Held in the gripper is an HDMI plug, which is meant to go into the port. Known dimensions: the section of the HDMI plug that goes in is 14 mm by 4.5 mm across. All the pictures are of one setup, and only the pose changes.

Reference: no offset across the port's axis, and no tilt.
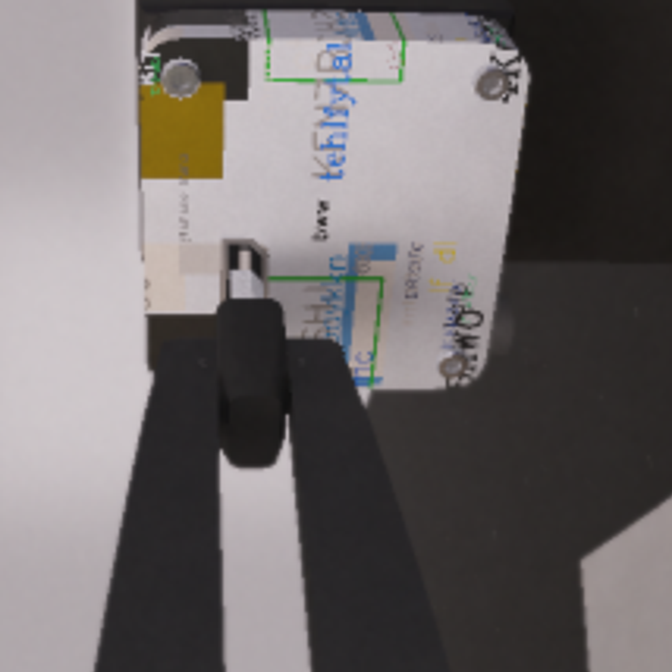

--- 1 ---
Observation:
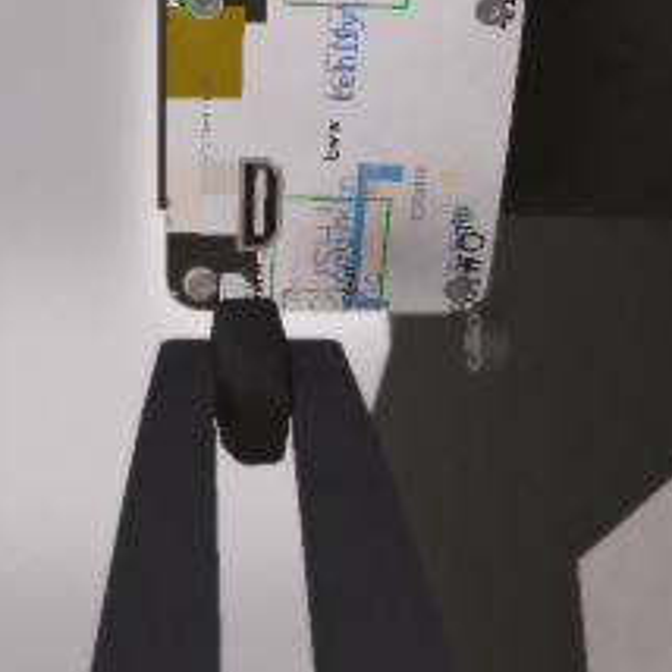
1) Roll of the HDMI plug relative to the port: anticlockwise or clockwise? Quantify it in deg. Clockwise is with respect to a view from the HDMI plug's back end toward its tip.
1° anticlockwise
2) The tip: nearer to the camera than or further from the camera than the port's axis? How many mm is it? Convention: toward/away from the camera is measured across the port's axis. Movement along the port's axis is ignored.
6.3 mm further
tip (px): x=235, y=314

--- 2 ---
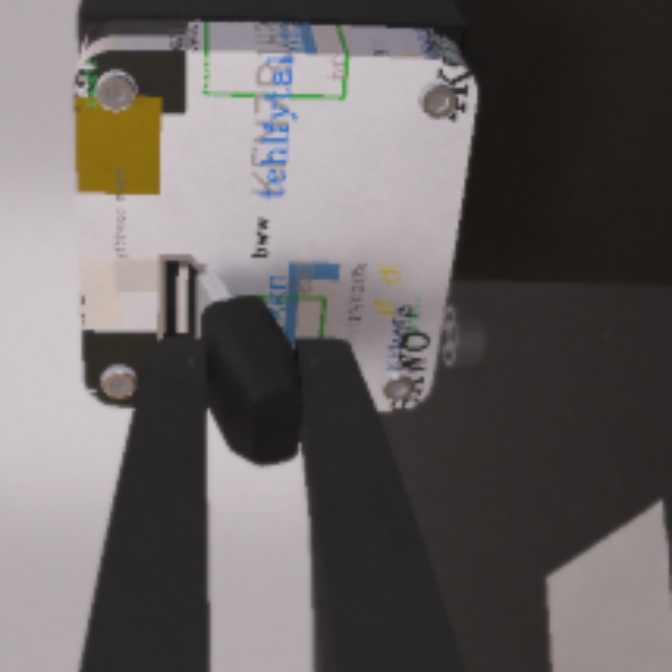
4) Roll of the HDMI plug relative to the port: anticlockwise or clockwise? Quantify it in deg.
1° anticlockwise
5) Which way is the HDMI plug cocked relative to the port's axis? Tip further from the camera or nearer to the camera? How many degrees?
1° further
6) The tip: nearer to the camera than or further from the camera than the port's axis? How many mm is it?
0.4 mm further
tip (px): x=211, y=313

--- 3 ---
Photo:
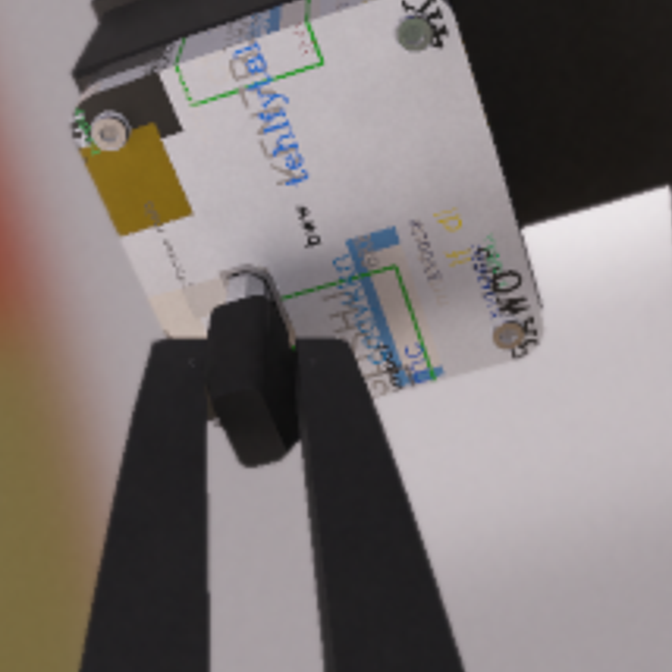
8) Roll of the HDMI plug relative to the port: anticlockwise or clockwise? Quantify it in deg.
0°
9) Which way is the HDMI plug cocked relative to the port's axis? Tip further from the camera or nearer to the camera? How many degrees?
0°
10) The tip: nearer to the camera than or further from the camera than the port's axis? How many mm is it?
0.0 mm
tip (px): x=261, y=313

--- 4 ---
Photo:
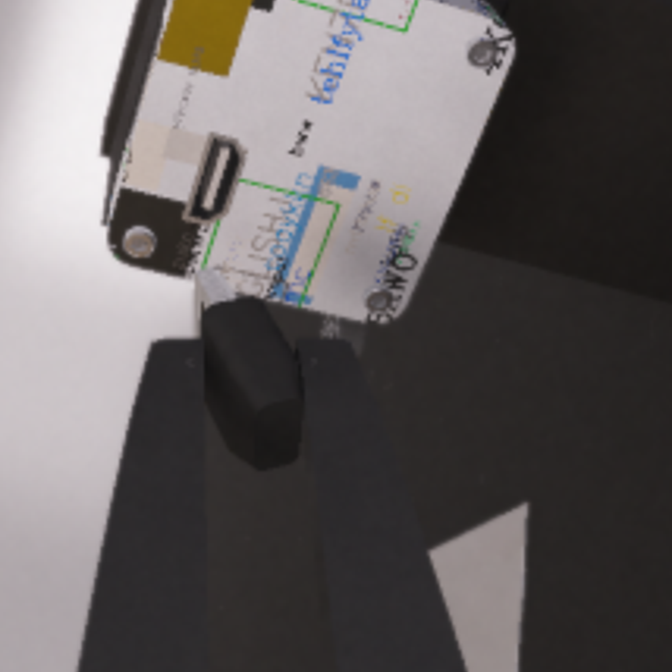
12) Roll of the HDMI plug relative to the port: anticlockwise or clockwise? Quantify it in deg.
16° anticlockwise
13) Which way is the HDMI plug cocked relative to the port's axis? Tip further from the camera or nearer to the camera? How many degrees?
6° nearer
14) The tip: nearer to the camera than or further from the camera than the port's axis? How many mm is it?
4.7 mm further
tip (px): x=207, y=305

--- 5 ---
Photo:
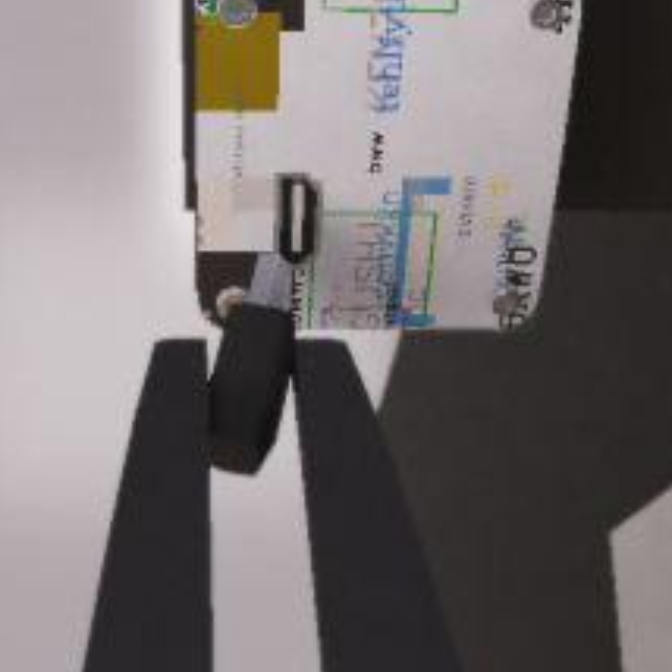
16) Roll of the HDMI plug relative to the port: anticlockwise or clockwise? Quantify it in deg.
1° clockwise
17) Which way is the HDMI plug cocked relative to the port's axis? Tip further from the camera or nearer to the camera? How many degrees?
23° nearer
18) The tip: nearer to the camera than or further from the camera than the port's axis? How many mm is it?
2.9 mm further
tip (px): x=275, y=281

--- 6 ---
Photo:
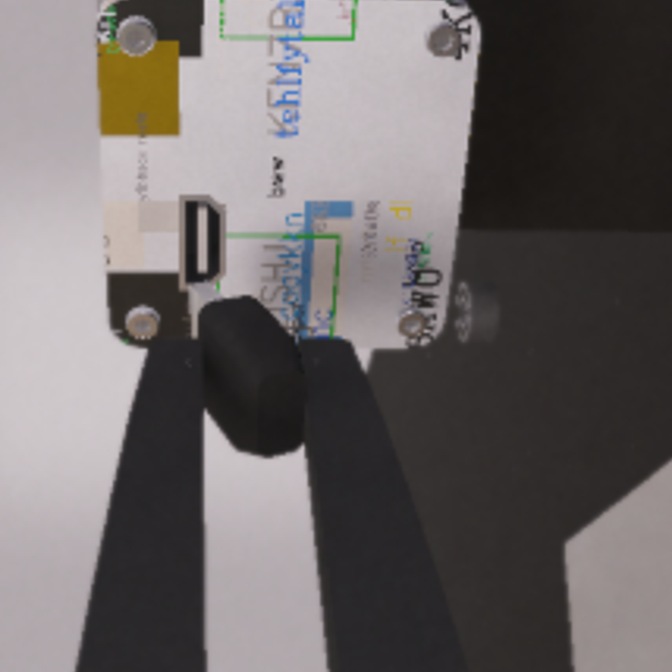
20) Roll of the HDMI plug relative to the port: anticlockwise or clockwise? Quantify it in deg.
0°
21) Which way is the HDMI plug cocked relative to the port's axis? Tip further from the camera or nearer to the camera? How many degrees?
9° further
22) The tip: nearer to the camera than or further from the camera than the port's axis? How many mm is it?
5.9 mm further
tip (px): x=205, y=325

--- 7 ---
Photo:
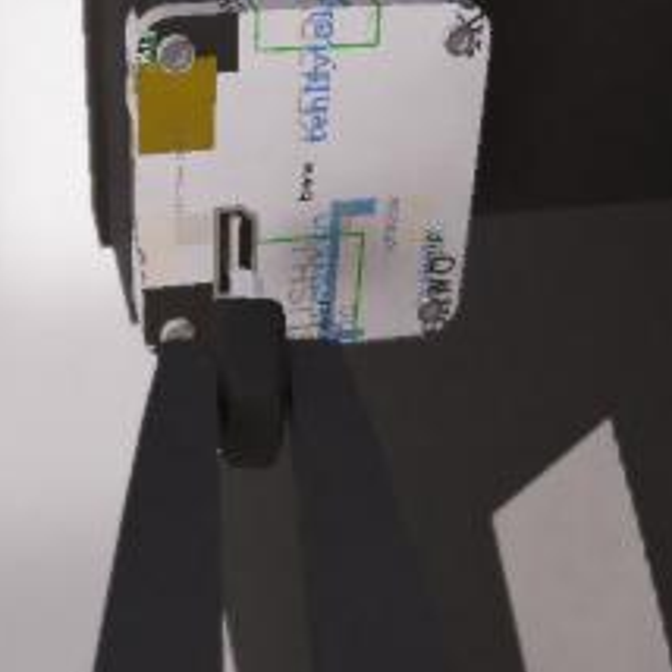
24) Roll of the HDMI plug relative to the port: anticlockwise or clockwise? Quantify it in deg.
2° clockwise
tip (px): x=245, y=309
